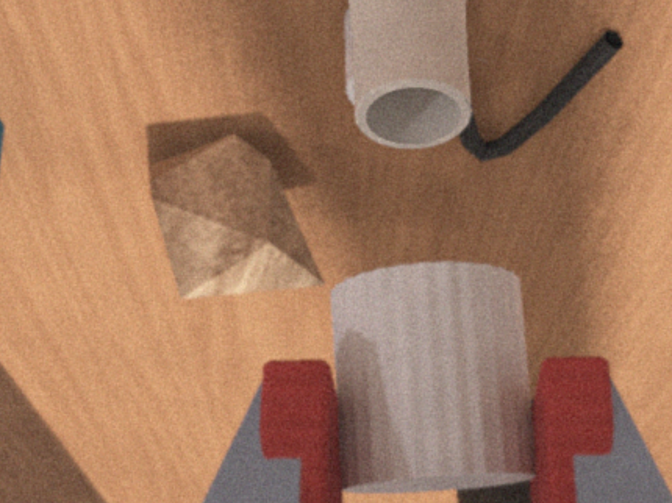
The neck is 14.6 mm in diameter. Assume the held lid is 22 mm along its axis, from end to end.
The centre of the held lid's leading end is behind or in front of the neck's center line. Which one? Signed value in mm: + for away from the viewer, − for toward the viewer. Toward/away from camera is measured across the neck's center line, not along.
-4.6
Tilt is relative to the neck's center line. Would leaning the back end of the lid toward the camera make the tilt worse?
No
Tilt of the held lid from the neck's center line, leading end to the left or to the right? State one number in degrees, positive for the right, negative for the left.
-1
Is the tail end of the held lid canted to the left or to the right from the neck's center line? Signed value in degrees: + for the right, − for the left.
+1
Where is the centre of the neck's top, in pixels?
(413, 117)
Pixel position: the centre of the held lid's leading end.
(425, 289)
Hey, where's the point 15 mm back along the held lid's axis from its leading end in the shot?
(435, 422)
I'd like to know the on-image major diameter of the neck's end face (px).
116 px
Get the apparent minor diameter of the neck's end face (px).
69 px
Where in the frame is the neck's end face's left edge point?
(355, 120)
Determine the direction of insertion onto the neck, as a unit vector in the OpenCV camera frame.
[-0.05, -0.93, 0.37]
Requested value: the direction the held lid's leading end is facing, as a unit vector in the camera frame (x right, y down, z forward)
[-0.07, -0.98, 0.18]
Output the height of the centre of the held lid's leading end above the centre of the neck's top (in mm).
26.2 mm
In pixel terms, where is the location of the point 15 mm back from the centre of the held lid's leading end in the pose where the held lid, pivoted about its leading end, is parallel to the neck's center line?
(431, 416)
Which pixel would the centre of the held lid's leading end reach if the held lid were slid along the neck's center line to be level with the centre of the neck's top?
(415, 94)
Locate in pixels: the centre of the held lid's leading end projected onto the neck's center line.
(423, 306)
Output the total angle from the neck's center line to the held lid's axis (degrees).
11 degrees
